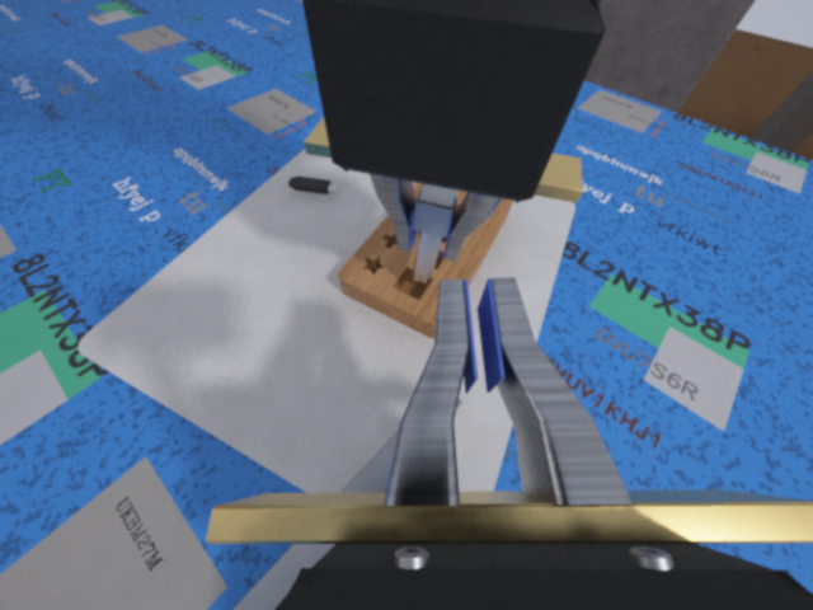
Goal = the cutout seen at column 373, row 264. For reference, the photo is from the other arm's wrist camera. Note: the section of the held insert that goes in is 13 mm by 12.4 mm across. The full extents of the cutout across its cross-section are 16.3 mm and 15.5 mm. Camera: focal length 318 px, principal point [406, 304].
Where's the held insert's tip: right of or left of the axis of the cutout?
right
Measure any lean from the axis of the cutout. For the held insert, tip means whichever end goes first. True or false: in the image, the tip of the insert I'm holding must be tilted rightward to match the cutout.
True
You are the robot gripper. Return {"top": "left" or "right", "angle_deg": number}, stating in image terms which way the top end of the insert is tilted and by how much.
{"top": "right", "angle_deg": 4}
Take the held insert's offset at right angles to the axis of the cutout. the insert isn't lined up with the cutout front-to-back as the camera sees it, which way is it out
forward, toward the camera
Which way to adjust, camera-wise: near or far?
Far.
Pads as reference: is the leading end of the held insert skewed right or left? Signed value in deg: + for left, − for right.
+3
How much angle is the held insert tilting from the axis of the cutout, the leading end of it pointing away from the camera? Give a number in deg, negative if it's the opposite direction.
-4
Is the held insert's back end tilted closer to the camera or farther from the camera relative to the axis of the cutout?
farther
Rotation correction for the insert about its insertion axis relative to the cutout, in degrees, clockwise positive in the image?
+15
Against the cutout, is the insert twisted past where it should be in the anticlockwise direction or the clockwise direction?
anticlockwise
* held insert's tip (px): [421, 276]
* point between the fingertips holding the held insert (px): [430, 243]
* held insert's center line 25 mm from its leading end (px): [427, 246]
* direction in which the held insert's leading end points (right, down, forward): [-0.10, 0.60, 0.79]
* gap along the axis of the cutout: 11.5 mm
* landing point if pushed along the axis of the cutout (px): [420, 287]
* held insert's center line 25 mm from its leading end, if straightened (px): [424, 248]
